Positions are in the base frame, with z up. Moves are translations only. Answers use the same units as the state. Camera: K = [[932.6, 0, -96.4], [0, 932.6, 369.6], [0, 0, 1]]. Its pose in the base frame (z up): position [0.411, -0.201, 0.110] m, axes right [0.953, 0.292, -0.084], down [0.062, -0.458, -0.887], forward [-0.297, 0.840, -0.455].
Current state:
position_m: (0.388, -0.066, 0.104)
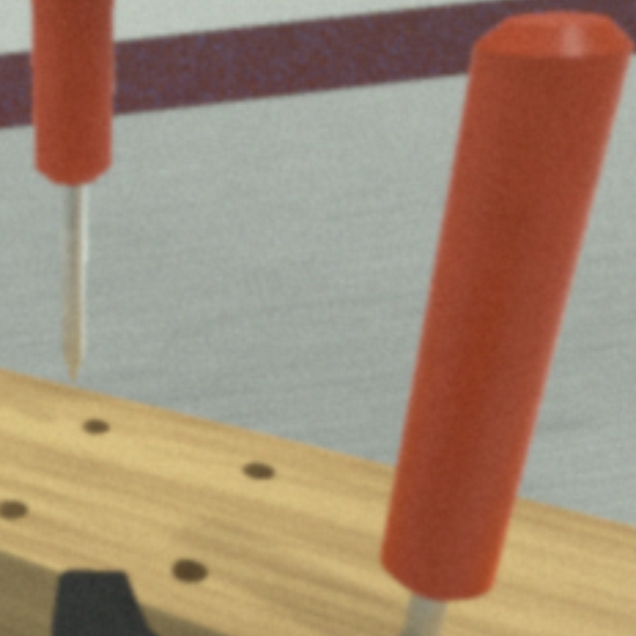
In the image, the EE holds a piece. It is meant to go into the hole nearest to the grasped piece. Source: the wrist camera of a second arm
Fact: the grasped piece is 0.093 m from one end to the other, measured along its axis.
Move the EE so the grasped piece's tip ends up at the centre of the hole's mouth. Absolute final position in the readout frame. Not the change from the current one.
(0.391, -0.064, 0.095)
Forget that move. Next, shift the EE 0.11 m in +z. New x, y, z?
(0.388, -0.066, 0.214)
